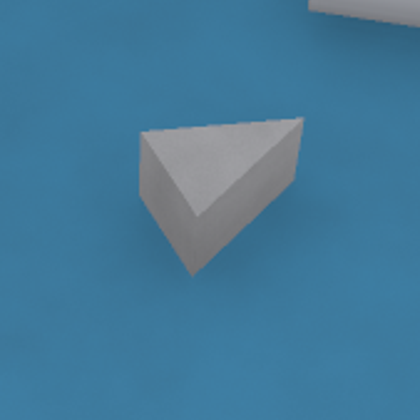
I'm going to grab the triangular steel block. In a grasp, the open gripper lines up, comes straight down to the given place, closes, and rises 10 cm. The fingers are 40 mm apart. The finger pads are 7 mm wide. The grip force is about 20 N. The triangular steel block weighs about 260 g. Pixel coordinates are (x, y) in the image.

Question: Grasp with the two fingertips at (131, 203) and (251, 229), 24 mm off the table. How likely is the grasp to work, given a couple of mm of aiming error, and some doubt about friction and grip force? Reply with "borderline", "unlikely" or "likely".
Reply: borderline
